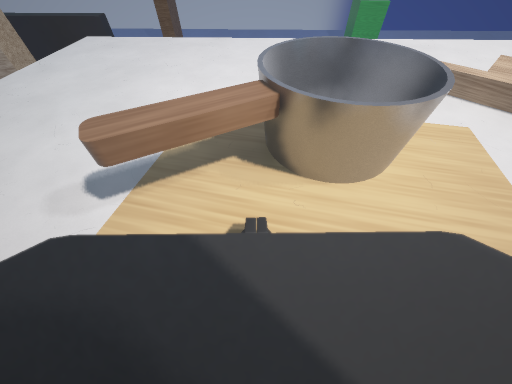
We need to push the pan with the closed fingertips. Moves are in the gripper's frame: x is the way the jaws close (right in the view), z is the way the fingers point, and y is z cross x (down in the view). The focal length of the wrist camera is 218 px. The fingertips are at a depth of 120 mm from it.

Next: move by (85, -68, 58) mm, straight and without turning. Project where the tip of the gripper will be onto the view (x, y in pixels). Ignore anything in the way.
(370, 110)

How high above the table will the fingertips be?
28 mm

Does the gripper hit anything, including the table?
Yes
